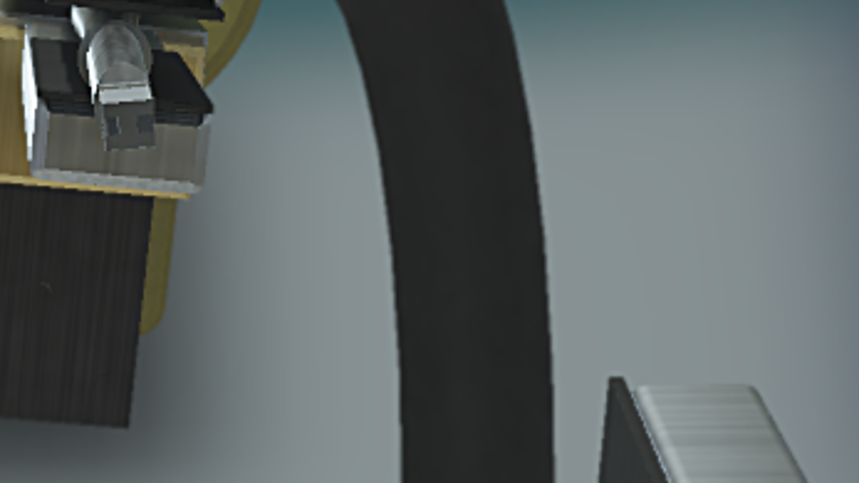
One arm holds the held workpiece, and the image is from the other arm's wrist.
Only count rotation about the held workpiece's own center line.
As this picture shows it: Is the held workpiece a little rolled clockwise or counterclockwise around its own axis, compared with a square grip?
counterclockwise

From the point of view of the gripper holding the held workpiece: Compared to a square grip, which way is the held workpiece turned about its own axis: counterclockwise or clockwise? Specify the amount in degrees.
11° clockwise

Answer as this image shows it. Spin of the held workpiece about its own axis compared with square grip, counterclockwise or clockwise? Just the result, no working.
counterclockwise

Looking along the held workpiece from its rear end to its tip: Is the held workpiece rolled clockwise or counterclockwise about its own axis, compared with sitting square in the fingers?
clockwise
